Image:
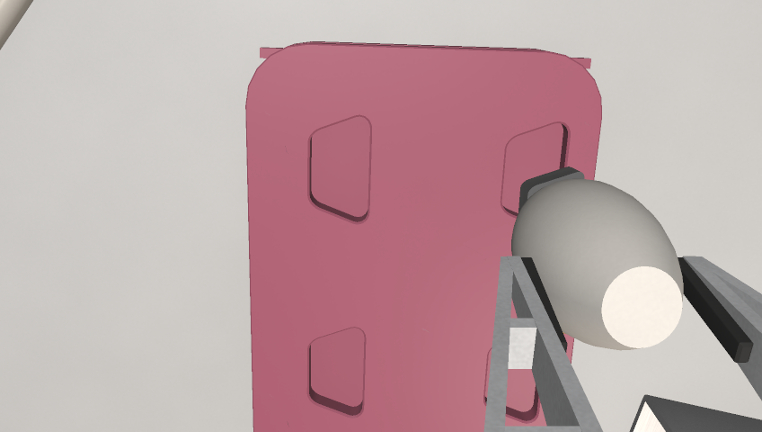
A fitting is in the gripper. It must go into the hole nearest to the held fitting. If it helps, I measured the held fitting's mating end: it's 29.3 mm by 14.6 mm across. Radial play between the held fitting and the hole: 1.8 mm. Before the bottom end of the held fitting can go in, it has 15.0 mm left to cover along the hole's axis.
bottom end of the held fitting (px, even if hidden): (542, 216)
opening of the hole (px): (534, 176)
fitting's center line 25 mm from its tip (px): (563, 235)
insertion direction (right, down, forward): [0.01, -0.28, 0.96]
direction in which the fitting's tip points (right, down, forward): [0.03, -0.19, 0.98]
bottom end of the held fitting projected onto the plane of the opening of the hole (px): (531, 202)
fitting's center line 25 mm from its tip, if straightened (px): (565, 244)

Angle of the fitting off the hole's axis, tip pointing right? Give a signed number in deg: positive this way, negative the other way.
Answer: 1.6

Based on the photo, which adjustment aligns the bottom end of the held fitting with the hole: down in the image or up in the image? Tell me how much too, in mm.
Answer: 8.0 mm up

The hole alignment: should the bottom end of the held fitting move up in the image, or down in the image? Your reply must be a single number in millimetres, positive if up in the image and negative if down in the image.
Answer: 8.0

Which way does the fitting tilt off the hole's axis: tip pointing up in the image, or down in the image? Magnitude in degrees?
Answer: 5.8° down
